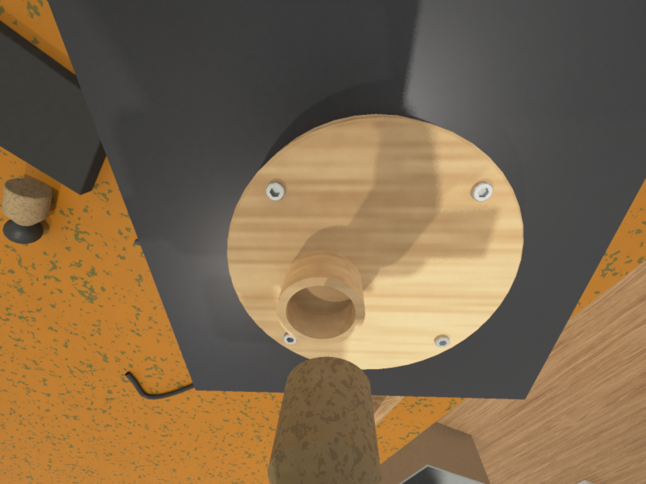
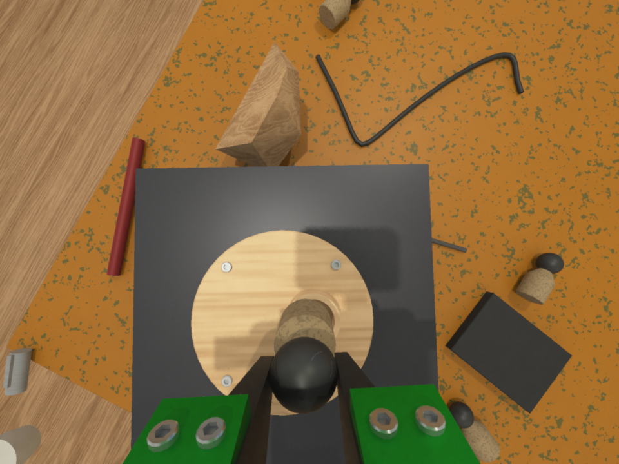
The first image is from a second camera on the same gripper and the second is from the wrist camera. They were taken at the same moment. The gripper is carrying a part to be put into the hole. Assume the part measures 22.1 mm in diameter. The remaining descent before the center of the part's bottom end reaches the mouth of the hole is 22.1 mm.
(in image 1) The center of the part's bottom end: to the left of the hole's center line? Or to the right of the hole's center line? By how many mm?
right, 3.4 mm
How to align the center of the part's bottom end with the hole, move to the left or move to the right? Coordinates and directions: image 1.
left
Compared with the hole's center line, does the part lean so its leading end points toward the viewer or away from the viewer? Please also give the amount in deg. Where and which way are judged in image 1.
away, 6°
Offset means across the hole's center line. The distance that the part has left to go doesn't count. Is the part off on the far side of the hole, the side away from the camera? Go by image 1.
Yes
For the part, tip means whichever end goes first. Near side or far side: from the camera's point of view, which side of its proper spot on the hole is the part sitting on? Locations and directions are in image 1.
Far side
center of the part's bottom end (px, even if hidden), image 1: x=328, y=387
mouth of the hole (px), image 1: x=320, y=313
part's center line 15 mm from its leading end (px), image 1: x=325, y=447
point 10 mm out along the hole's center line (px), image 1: x=318, y=337
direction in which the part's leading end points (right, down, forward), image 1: [0.04, -0.38, 0.92]
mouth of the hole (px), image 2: x=312, y=321
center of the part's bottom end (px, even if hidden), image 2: x=305, y=323
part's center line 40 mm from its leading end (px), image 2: x=303, y=377
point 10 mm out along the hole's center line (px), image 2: x=312, y=327
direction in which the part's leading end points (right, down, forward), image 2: [-0.02, -0.05, 1.00]
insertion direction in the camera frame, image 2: [-0.01, 0.06, 1.00]
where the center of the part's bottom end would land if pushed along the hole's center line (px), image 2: x=306, y=311
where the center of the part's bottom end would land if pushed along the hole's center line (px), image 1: x=330, y=325
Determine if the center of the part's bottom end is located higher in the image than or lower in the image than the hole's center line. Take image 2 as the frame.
higher
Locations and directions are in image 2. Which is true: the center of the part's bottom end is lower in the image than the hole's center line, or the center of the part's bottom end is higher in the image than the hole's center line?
higher
